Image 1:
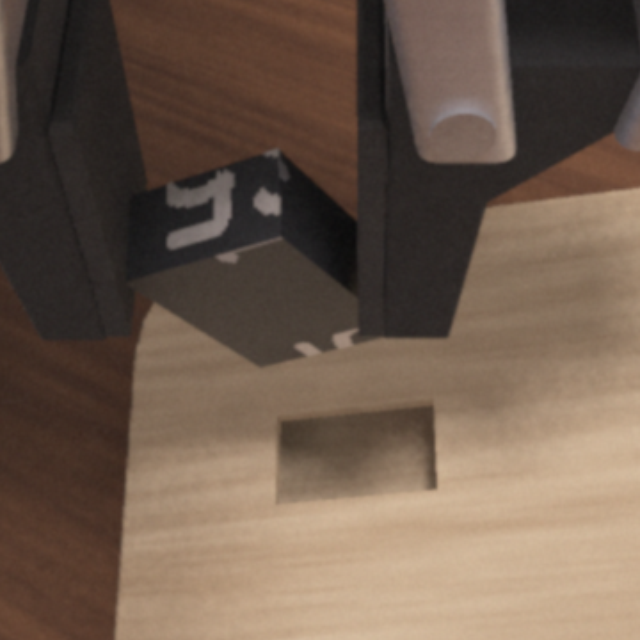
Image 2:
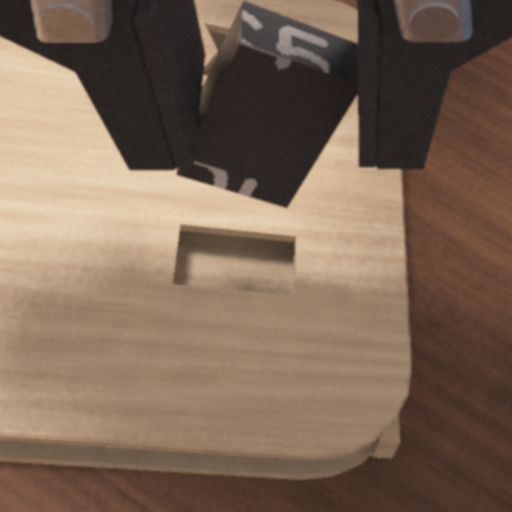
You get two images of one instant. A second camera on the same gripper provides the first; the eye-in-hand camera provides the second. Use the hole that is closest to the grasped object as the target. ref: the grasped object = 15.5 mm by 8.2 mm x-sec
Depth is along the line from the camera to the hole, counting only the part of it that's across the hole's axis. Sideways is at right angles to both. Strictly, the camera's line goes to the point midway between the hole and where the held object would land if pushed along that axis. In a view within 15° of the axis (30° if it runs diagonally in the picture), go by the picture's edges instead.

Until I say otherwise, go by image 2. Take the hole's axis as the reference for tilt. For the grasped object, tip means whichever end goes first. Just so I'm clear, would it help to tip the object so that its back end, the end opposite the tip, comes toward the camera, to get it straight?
Yes
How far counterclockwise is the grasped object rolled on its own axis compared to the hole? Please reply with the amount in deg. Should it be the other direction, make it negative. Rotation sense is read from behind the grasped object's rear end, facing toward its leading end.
0
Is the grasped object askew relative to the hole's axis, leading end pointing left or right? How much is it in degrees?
left, 15°
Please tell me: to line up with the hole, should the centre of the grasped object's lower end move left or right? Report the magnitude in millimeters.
right, 2.3 mm
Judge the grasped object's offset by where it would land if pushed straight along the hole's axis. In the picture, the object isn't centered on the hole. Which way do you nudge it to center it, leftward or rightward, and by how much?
Rightward, 2.3 mm
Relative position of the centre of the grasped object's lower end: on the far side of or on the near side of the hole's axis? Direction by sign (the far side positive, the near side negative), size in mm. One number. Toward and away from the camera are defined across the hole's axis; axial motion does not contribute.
-3.3
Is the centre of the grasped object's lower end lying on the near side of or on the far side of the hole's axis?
near side
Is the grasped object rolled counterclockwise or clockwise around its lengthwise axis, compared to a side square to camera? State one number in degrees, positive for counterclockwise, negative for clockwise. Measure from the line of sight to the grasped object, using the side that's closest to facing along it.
17
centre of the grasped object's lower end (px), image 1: [327, 312]
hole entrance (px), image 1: [355, 451]
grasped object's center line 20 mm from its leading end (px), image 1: [217, 230]
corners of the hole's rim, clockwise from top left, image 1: [277, 415], [433, 398], [437, 489], [275, 504]
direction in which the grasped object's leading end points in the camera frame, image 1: [0.44, 0.29, 0.85]
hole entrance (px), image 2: [236, 259]
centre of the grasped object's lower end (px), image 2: [233, 170]
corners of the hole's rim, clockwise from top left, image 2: [180, 224], [296, 236], [294, 295], [172, 284]
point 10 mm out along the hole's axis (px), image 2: [242, 221]
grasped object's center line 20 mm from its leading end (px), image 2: [293, 60]
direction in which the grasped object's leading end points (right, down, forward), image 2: [-0.45, 0.63, 0.63]
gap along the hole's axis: 25.5 mm
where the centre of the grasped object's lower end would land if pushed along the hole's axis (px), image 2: [218, 274]
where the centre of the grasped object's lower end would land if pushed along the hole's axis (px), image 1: [376, 424]
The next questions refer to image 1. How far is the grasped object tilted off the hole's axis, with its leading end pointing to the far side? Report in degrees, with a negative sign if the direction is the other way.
1
